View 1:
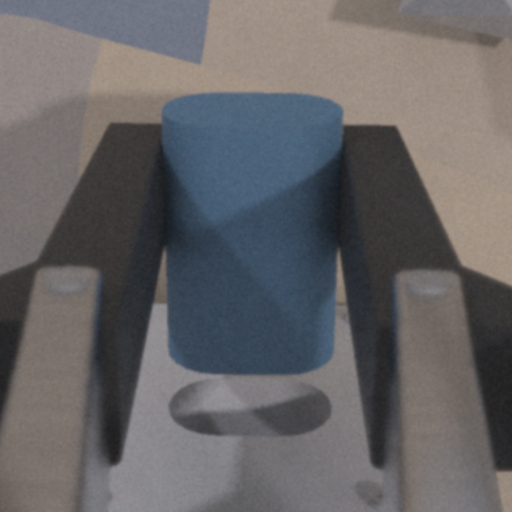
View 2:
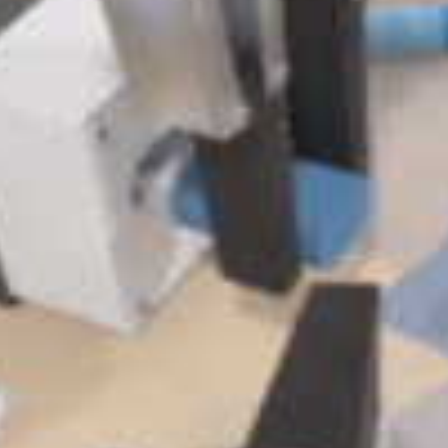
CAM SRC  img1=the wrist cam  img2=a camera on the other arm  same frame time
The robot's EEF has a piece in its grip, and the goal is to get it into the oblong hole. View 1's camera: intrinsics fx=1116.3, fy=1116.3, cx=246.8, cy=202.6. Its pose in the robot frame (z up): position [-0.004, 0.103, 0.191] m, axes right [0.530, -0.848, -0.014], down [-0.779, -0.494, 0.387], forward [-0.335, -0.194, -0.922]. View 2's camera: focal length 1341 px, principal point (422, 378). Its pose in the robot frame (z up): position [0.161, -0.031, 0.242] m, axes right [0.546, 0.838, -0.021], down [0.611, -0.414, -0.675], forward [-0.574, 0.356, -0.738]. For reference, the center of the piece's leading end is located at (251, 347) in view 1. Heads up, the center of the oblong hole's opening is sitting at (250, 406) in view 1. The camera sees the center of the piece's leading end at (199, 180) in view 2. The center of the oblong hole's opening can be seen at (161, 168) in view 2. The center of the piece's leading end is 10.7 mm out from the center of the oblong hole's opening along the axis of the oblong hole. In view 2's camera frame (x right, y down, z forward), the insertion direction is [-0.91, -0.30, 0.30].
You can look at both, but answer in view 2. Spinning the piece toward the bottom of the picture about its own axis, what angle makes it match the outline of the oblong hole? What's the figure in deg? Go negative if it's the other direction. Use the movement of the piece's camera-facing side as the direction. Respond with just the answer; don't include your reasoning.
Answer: 0.0
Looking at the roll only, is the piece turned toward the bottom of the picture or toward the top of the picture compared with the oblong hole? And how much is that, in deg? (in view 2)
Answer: 0.0°
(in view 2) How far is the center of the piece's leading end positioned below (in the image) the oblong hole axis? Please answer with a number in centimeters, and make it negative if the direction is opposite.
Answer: 0.01
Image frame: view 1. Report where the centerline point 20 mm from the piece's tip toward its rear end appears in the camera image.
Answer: (251, 230)
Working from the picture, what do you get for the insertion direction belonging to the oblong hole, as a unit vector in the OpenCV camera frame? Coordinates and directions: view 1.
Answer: [0.00, 0.92, 0.39]
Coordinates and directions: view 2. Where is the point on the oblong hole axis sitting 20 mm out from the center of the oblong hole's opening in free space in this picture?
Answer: (233, 190)
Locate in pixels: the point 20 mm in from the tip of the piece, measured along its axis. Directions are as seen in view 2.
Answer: (272, 202)
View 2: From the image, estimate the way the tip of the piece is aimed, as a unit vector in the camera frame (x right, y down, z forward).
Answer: [-0.91, -0.30, 0.30]
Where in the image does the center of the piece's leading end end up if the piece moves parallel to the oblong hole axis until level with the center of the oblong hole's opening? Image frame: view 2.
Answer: (161, 169)
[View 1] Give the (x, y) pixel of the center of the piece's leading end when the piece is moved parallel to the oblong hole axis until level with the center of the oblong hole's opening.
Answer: (250, 406)
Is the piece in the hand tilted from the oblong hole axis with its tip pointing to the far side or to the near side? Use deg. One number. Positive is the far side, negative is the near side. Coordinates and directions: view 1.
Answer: -0.1
